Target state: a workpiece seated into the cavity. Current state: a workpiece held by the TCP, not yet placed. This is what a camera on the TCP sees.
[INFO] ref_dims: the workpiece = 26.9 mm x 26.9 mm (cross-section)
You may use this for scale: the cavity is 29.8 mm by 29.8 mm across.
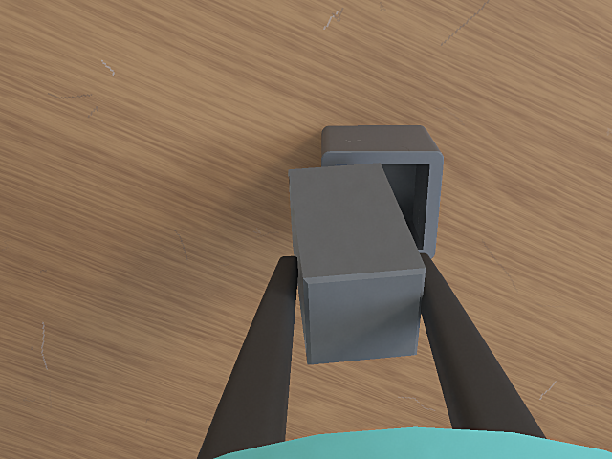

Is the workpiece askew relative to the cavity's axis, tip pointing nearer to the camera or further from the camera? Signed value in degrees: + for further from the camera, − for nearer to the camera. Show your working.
If it were straight, the workpiece would be seen about 22° from end-on
It's seen about 32° from end-on
Its tail end leans 32 - 22 = 10° further from the camera, so its tip points nearer to the camera
=> -10
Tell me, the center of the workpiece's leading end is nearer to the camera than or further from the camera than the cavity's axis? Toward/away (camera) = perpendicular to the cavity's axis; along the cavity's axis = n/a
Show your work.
Tip at x=334, y=204, cavity at x=380, y=208
Gap along the axis ≈ 10.2 mm
Pushed straight in, it lands at x=333, y=192
Its miss has a component of 23.1 px nearer to the camera
Scale that way ≈ 2.88 px/mm
Offset = 23.1 / 2.88 = 8.0 mm
=> nearer
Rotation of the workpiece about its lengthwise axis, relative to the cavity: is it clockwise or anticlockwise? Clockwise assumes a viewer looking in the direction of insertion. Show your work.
Across its tip, its midline runs from x=293, y=207 to x=374, y=200
Matched to the cavity, that would run from x=293, y=206 to x=374, y=201
So it's rolled about 2° anticlockwise
=> anticlockwise
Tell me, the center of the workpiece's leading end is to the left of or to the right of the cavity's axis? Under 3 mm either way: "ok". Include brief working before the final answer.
Tip at x=334, y=204, cavity at x=380, y=208
Gap along the axis ≈ 10.2 mm
Pushed straight in, it lands at x=333, y=192
Its miss has a component of 43.6 px to the left
Scale that way ≈ 3.11 px/mm
Offset = 43.6 / 3.11 = 14.0 mm
=> left
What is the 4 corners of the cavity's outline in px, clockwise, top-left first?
x=334, y=164, x=430, y=164, x=423, y=249, x=333, y=249
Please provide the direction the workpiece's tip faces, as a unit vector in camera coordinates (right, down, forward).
[-0.09, -0.56, 0.83]
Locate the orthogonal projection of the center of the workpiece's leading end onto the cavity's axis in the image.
x=383, y=221
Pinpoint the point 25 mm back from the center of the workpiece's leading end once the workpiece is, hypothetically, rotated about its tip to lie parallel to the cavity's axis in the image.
x=335, y=239
